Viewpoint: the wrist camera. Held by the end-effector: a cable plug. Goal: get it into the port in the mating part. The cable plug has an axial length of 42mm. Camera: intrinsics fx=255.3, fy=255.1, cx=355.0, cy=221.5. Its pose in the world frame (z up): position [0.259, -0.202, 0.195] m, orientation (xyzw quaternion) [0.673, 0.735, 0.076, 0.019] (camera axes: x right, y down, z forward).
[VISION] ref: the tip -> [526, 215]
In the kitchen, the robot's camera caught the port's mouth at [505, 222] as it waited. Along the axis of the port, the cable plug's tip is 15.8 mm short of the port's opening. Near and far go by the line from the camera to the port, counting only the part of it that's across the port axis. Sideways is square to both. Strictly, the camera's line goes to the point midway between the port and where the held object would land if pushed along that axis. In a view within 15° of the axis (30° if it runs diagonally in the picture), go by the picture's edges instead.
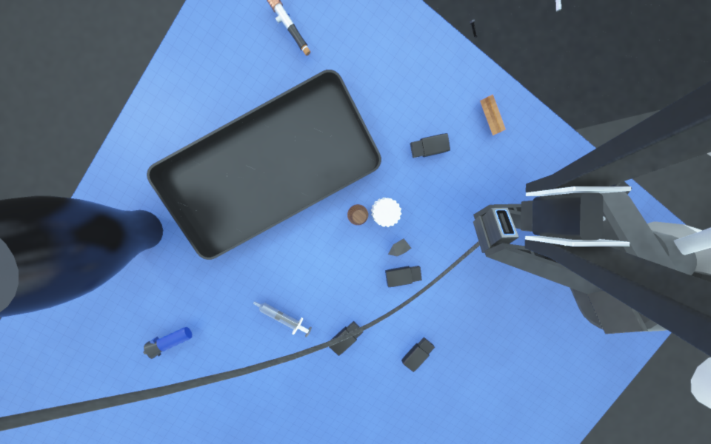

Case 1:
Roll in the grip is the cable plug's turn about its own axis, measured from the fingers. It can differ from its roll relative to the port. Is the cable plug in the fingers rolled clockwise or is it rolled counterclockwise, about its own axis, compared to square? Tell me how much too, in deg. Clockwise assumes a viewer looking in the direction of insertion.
0.0°
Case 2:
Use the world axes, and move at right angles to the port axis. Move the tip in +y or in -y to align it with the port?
-y
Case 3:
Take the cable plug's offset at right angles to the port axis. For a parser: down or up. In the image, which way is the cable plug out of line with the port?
down
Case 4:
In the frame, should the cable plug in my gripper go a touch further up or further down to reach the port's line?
up
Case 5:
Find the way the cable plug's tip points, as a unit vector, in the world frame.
[0.10, 0.10, -0.99]
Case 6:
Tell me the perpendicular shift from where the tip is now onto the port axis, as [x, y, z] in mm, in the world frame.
[-3.2, -2.7, -2.5]
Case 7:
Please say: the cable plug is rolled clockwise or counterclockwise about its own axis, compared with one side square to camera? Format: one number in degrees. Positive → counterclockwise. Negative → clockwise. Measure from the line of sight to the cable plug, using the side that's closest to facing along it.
0.5
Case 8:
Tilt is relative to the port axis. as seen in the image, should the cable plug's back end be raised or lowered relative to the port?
it should be raised.
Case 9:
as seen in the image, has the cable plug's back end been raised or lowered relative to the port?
it's been lowered.
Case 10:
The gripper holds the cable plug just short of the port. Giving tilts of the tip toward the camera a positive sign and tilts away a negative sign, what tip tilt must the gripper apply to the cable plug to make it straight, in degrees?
+20.6°
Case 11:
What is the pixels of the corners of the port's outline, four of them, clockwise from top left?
[495, 210], [506, 210], [514, 234], [504, 234]
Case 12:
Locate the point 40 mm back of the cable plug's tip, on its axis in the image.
[587, 216]
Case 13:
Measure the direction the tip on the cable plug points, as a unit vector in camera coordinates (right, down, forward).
[0.01, -0.03, 1.00]
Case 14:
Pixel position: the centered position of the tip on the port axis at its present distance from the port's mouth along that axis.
[520, 209]
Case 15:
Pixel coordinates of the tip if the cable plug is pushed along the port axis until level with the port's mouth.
[510, 227]
